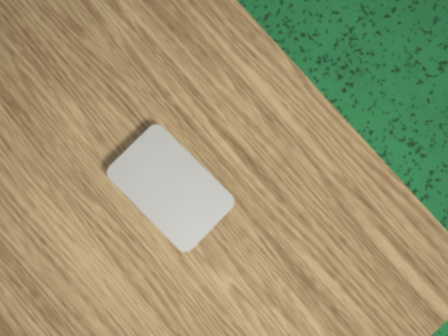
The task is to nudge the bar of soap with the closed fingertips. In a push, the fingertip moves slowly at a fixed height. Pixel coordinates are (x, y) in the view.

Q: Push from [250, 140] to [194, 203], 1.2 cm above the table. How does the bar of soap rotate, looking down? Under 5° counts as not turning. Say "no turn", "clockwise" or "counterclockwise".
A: clockwise
